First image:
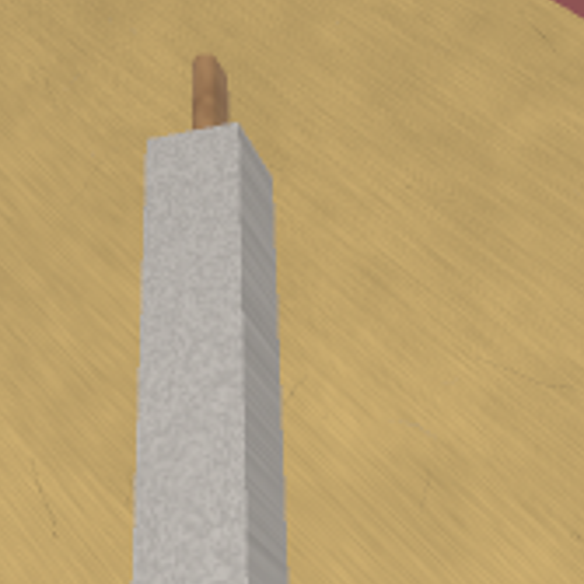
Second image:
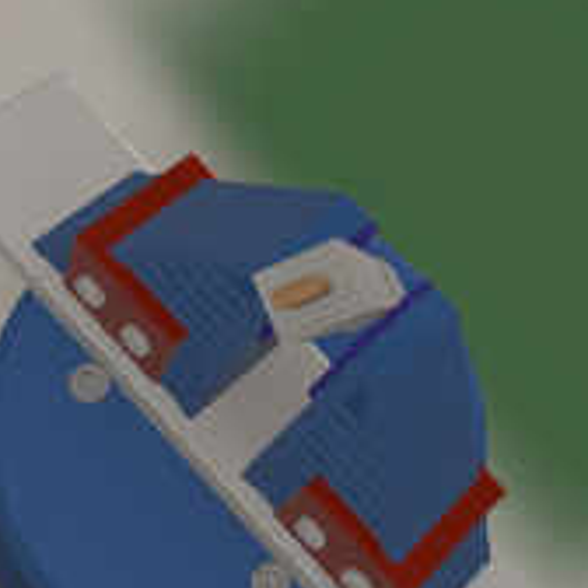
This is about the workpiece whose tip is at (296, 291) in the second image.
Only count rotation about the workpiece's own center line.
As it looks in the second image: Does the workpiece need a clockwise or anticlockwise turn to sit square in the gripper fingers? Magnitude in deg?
19° anticlockwise

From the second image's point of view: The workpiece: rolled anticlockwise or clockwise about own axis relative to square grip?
clockwise

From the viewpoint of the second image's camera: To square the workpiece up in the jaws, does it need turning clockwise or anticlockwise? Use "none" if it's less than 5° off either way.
anticlockwise

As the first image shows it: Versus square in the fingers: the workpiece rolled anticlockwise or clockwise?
anticlockwise
